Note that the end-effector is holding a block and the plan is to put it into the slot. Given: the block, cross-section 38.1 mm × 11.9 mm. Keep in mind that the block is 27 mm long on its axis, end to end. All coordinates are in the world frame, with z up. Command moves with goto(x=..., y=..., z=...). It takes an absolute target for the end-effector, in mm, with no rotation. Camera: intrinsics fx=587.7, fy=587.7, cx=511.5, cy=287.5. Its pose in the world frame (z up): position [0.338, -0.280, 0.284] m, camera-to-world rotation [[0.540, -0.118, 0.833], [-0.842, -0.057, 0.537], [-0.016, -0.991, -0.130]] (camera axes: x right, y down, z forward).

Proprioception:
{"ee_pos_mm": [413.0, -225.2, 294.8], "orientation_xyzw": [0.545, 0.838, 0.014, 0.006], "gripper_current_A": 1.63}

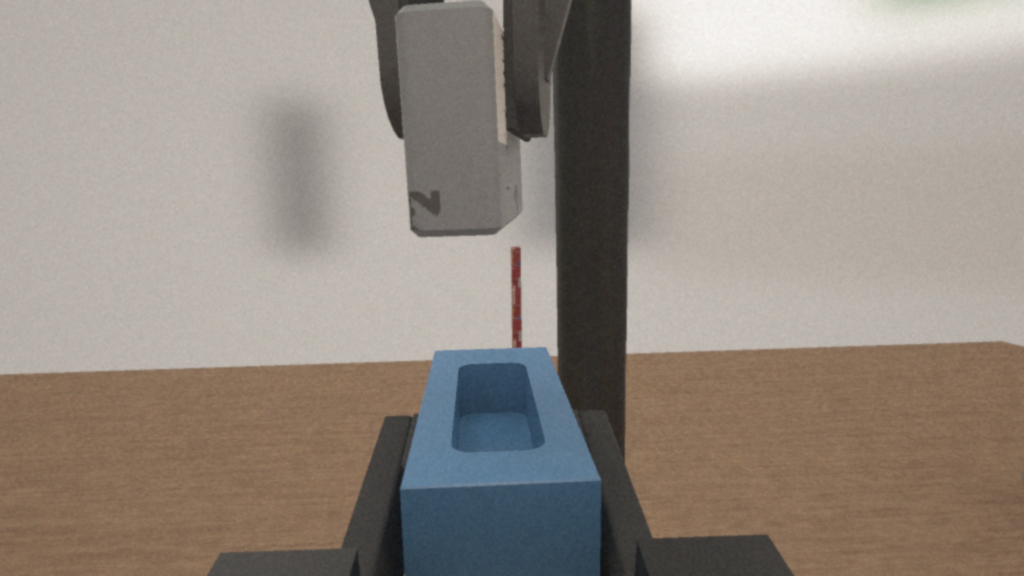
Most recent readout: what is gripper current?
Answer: 1.63 A
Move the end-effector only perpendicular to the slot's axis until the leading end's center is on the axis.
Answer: goto(x=417.8, y=-224.6, z=295.0)
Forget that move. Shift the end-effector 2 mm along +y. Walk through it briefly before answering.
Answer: Now at [413.0, -225.2, 294.8]
Move by [0.0, 2.0, 0.0]
x: 413.0 + 0.0 = 413.0
y: -225.2 + 2.0 = -223.2
z: 294.8 + 0.0 = 294.8
=> goto(x=413.0, y=-223.2, z=294.8)
